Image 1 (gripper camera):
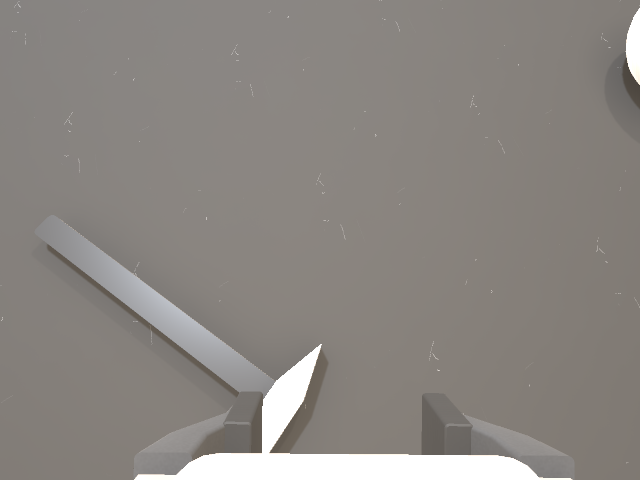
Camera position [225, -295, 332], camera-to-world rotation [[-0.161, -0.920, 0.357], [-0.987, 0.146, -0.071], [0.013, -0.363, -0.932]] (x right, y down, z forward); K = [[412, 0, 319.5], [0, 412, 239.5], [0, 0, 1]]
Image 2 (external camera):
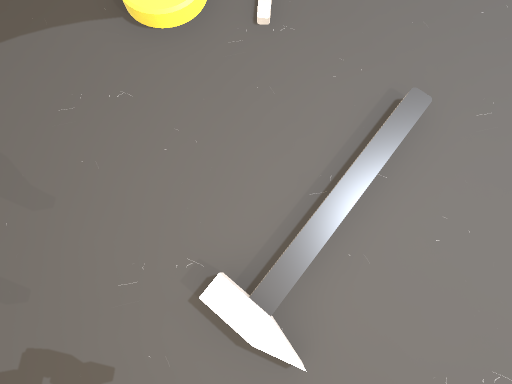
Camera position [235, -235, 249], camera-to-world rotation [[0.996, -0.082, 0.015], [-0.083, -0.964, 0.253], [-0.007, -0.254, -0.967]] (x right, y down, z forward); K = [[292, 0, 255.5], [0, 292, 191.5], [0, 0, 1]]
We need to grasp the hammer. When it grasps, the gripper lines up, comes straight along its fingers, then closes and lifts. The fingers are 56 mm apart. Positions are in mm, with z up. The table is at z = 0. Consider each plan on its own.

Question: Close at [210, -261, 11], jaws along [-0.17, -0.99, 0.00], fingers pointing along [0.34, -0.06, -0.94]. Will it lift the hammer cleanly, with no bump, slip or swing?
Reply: Yes

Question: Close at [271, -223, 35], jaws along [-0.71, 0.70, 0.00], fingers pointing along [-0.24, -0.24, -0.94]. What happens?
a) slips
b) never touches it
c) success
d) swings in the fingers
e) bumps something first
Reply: b

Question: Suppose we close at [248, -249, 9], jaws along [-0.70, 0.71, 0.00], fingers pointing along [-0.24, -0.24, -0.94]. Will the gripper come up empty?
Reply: No

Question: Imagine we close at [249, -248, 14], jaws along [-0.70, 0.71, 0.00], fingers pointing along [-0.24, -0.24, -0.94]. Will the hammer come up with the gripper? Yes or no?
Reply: Yes
